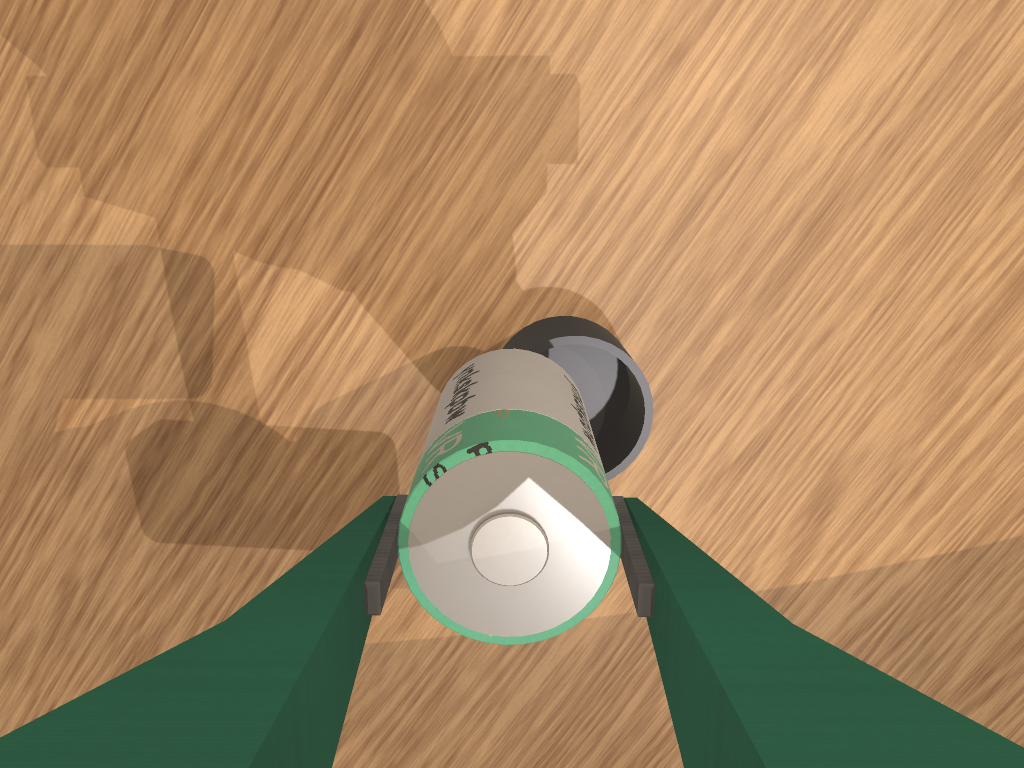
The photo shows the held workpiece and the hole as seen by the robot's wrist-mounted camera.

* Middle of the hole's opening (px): x=572, y=414
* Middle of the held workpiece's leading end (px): x=510, y=421
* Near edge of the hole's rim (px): x=556, y=346
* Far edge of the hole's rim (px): x=588, y=480
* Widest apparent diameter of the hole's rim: 145 px
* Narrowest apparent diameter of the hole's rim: 136 px
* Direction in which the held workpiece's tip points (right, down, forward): [0.00, -0.26, 0.97]
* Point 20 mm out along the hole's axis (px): x=583, y=444
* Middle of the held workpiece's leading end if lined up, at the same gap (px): x=577, y=428
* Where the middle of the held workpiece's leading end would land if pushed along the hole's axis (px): x=509, y=408
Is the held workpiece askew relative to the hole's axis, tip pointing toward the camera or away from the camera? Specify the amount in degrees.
1.5° away
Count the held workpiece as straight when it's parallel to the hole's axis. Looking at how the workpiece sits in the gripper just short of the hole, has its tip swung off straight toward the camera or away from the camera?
Its tip has swung 1.5° away from the camera.
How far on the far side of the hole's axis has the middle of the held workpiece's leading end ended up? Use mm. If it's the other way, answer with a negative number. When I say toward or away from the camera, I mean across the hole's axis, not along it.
-5
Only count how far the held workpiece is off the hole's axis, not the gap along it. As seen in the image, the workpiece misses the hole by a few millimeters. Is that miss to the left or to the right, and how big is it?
To the left, 14 mm
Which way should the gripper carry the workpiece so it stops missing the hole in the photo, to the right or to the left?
It should carry it to the right.
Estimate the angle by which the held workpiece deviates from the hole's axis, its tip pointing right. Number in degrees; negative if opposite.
2.1
